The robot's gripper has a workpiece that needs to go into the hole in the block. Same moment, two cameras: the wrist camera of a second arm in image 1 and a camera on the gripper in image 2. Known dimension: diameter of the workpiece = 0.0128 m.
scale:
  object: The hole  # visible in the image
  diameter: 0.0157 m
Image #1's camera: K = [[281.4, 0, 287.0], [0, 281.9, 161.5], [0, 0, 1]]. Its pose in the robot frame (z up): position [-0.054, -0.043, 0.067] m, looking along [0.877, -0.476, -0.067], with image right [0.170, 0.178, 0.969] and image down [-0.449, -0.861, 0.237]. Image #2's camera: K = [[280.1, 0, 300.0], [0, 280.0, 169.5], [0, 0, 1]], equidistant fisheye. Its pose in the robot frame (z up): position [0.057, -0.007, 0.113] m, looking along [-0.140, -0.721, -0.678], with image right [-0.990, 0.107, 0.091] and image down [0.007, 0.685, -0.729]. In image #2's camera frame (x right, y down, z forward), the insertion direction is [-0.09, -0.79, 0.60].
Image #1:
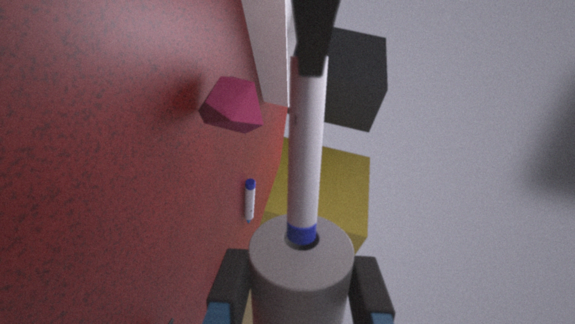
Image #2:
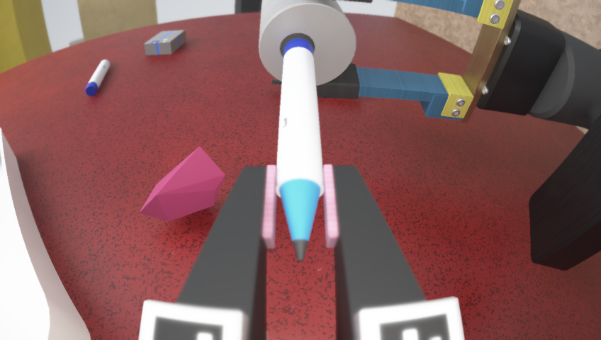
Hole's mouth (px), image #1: (301, 237)
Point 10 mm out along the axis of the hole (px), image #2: (299, 59)
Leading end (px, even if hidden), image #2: (298, 49)
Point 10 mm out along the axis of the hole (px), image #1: (302, 219)
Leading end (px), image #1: (300, 236)
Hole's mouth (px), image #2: (297, 48)
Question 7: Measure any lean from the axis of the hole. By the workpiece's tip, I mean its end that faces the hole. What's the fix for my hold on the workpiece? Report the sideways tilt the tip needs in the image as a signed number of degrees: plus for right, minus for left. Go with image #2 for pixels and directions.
-5°
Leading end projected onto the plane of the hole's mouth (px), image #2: (298, 49)
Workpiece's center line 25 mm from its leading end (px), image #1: (303, 186)
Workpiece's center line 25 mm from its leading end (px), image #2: (298, 80)
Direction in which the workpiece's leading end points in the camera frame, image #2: [-0.01, -0.80, 0.60]
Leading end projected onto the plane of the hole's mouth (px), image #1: (300, 237)
